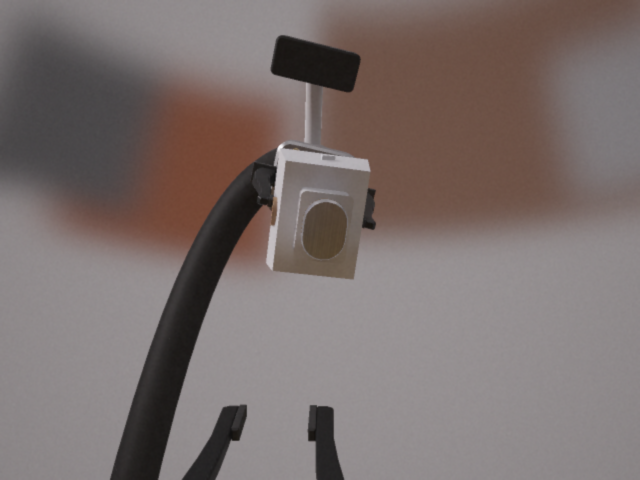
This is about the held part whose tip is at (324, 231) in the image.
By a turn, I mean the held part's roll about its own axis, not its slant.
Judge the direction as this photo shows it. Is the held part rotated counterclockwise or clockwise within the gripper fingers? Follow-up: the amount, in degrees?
Counterclockwise, 5.6 degrees
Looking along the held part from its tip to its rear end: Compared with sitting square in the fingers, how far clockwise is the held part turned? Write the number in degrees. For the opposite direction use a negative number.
-5.6
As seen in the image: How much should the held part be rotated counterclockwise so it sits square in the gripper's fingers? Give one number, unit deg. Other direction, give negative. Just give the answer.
-5.6
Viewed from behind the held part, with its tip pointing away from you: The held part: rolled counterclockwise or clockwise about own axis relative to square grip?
Clockwise
